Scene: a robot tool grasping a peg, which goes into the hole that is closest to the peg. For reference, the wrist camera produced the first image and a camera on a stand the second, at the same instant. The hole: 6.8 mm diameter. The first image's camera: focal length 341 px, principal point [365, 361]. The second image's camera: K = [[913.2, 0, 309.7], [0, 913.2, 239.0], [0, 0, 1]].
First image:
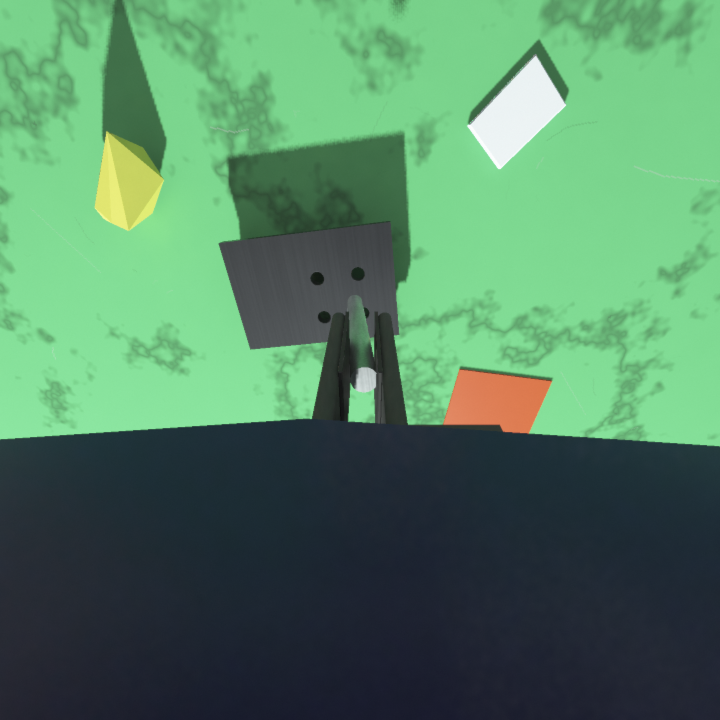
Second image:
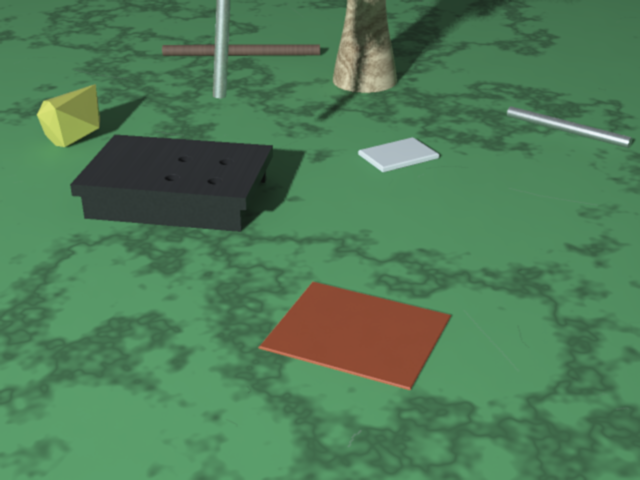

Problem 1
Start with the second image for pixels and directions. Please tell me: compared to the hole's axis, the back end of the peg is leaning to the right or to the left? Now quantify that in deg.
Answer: Right, 6°
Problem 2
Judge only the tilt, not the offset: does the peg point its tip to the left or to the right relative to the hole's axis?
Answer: Left
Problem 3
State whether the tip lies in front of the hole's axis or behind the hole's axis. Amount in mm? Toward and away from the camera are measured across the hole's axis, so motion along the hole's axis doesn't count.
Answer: In front, 3.3 mm
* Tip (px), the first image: [354, 302]
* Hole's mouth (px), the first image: [357, 274]
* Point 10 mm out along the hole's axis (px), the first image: [357, 278]
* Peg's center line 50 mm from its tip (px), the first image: [359, 344]
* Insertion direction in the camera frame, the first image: [0.02, -0.46, 0.89]
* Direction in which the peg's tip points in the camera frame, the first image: [-0.06, -0.40, 0.92]
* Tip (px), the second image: [219, 96]
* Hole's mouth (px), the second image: [226, 161]
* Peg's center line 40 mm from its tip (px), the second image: [223, 10]
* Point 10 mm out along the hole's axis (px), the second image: [225, 142]
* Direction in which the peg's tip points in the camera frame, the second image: [-0.09, 0.88, 0.47]
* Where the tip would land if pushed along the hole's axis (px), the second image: [223, 164]
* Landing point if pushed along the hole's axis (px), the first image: [358, 281]
